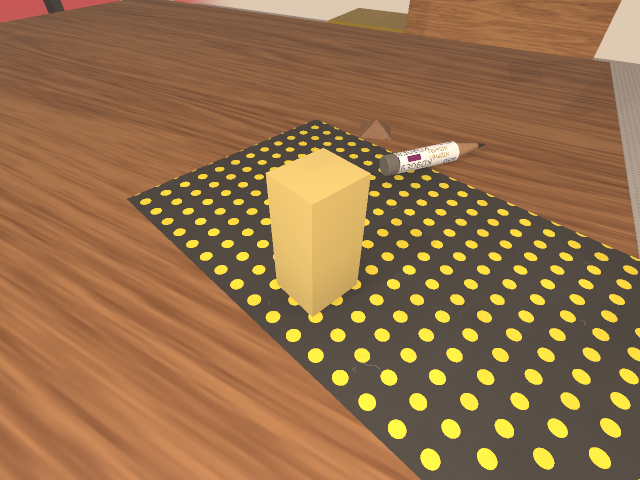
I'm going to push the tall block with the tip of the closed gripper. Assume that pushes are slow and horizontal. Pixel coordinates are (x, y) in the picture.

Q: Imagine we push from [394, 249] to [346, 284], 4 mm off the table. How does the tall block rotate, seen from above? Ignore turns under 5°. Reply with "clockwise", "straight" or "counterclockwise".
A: clockwise
